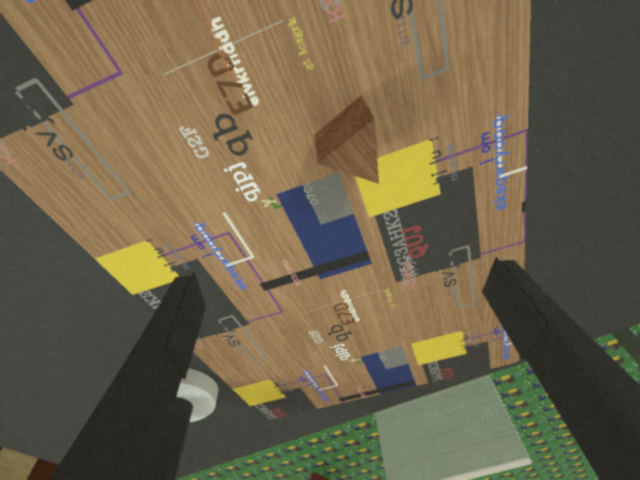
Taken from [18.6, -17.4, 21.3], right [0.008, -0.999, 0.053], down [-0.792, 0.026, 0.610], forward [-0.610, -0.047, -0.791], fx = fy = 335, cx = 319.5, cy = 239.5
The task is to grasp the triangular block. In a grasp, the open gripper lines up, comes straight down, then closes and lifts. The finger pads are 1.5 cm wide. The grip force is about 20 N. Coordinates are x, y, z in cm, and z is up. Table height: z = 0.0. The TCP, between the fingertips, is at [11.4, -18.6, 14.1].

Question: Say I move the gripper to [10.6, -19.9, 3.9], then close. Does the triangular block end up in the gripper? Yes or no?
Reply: Yes

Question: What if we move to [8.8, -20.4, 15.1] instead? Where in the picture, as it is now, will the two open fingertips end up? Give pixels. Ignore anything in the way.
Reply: [267, 366] and [528, 351]
